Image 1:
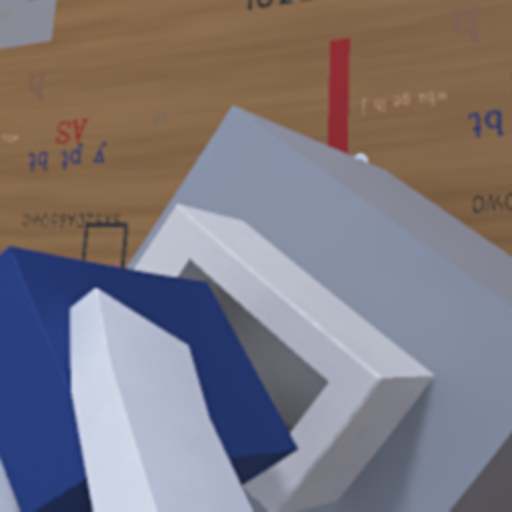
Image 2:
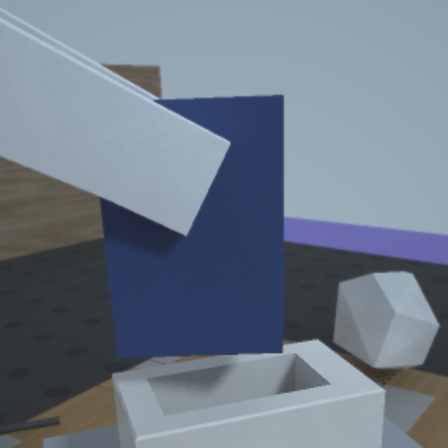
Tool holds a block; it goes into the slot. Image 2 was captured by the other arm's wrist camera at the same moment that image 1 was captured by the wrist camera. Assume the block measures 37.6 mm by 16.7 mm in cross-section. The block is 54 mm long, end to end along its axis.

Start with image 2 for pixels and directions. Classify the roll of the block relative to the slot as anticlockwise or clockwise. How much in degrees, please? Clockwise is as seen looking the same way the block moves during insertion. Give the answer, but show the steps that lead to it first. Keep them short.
Across its leading end, its midline runs from (124, 344) to (280, 339)
Matched to the slot, that would run from (124, 354) to (274, 330)
So it's rolled about 18° clockwise
So: Clockwise, 18 degrees
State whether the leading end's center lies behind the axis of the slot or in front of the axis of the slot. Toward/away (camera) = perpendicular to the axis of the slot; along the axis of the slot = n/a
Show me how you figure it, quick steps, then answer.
Image 2: leading end at (202, 342), slot at (236, 381)
Image 1: leading end at (219, 387), slot at (226, 358)
Let g be the gap along the axis, d the offset away from image 2's camera, and s the offset to the right in image 2
s ≈ -8.1 mm
In image 2 it looks 9.6 mm out along the axis: 0.9 g + 0.44 d + 0.01 s = 9.6
In image 1 it looks 5.6 mm across the axis (down is positive): 0.6 d - 0.8 s = 5.6
Solving: g = 11.5 mm, d = -1.5 mm
So: In front
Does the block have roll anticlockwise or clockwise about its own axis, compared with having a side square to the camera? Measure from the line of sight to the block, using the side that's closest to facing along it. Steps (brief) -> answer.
Across its leading end, its midline runs from (124, 344) to (280, 339)
Square to the camera, that would run from (123, 346) to (279, 337)
So it's rolled about 3° clockwise
So: Clockwise
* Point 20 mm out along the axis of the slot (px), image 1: (168, 355)
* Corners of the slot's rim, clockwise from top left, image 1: (189, 258), (329, 381), (266, 463), (136, 334)
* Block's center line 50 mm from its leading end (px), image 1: (34, 381)
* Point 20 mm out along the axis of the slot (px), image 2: (234, 305)
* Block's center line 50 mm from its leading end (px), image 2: (189, 120)
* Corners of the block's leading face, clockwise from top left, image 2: (129, 332), (277, 327), (283, 353), (118, 358)
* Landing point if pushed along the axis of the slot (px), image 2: (204, 385)
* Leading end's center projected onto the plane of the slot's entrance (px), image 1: (251, 387)
